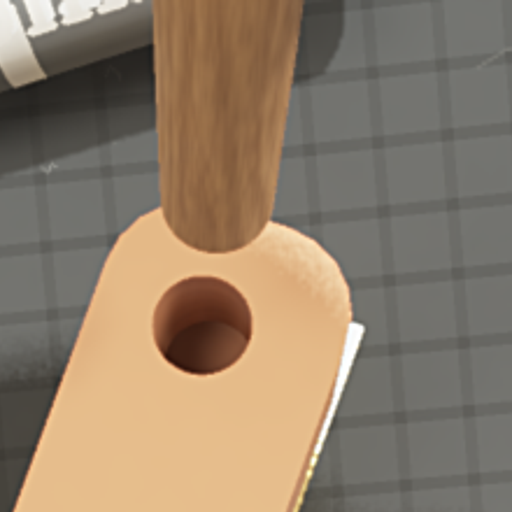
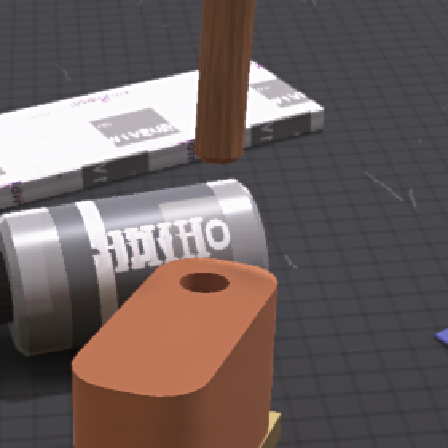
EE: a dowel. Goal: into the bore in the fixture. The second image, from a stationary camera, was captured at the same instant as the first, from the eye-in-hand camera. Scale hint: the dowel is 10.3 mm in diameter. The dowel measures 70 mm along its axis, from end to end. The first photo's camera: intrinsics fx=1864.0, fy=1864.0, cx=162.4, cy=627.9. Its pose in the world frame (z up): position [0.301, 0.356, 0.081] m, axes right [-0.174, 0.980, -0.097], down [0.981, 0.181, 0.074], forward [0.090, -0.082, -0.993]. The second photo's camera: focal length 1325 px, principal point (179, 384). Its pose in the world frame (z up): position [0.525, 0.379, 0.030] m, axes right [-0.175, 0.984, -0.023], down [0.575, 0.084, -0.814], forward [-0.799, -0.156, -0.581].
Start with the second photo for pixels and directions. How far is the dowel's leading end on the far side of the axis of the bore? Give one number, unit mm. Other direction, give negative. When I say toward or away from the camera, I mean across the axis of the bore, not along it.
6.0

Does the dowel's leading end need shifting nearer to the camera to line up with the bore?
Yes

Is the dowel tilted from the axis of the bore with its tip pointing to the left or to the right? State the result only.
Left

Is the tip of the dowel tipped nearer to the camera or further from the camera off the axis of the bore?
Nearer

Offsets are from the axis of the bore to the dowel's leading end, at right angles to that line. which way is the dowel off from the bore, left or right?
right

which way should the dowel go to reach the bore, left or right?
left

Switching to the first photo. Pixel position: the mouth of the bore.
(202, 325)

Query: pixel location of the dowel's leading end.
(216, 203)

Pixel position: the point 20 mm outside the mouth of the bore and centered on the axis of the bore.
(195, 281)

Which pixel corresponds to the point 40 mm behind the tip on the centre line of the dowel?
(226, 19)

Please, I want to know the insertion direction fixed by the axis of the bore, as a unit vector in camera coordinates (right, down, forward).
[0.05, 0.04, 1.00]

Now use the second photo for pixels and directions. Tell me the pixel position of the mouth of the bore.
(204, 282)

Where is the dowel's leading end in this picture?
(217, 158)

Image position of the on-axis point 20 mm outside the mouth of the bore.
(207, 193)

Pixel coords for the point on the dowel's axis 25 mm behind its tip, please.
(227, 36)

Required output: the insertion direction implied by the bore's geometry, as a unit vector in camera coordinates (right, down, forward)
[-0.02, 0.88, 0.48]

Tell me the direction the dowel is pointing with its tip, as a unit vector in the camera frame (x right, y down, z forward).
[-0.06, 0.90, 0.43]

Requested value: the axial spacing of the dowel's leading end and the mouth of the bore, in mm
25.3 mm

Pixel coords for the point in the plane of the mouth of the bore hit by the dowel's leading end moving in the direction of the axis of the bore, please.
(213, 271)

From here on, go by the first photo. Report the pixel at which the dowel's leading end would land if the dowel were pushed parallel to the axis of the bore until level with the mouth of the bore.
(223, 268)

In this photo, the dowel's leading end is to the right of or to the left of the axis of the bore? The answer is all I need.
Right
